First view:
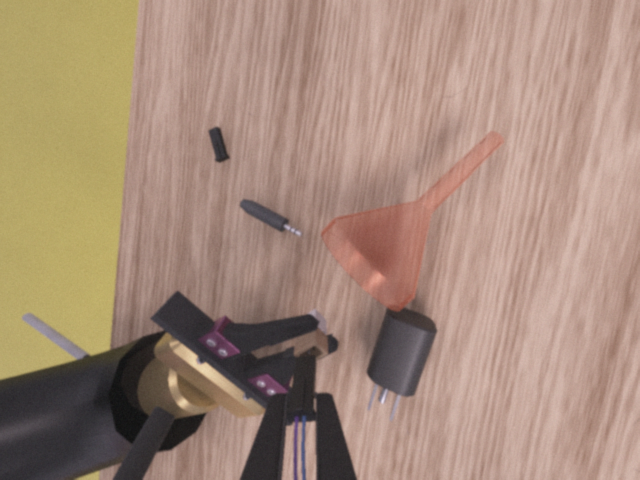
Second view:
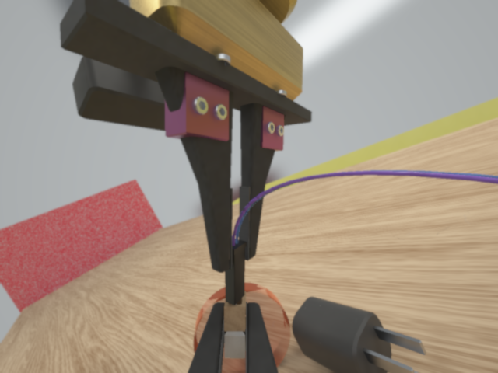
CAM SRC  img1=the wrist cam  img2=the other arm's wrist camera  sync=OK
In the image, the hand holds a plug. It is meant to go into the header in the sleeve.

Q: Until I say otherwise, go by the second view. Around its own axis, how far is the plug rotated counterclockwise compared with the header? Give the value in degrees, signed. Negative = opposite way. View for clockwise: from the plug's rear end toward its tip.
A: -29
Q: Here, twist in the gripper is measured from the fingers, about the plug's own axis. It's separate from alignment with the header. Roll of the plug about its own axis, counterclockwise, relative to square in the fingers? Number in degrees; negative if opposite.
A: 9
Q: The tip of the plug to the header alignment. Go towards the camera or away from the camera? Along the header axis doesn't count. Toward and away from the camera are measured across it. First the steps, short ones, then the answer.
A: The second view: tip at (235, 298), header at (235, 298)
The first view: tip at (306, 359), header at (311, 354)
Let g be the gap along the axis, d the offset away from the second view's camera, and s the offset to the right in the second view
s ≈ -0.2 mm
In the second view it looks -0.1 mm out along the axis: 0.86 g + 0.52 d = -0.1
In the first view it looks 2.0 mm out along the axis: 0.7 g - 0.49 d + 0.52 s = 2.0
Solving: g = 1.3 mm, d = -2.4 mm
=> away
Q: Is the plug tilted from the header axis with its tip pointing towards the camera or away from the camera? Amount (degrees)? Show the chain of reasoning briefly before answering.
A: If it were straight, the plug would be seen about 59° from end-on
It's seen about 55° from end-on
Its rear end leans 59 - 55 = 4° towards the camera, so its tip points away from the camera
=> away, 4°
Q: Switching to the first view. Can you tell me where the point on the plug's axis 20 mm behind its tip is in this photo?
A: (301, 405)
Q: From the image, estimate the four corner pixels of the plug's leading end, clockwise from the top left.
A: (295, 356), (315, 354), (317, 363), (298, 364)
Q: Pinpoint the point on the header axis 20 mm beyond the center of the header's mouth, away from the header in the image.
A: (310, 397)
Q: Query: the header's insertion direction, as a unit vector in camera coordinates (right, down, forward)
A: [-0.01, -0.38, 0.92]
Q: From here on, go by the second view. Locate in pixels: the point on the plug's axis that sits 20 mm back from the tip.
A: (235, 253)
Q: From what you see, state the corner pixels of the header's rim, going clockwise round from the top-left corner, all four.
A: (229, 292), (242, 292), (242, 304), (228, 304)
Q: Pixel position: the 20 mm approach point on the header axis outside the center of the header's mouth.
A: (235, 253)
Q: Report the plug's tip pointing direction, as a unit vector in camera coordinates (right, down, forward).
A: [0.00, 0.99, 0.14]
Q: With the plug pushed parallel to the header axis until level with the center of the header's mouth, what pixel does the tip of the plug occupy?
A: (235, 301)
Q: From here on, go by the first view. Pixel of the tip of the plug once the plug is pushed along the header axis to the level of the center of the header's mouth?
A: (306, 357)
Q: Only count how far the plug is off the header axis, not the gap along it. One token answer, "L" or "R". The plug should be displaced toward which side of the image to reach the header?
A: R
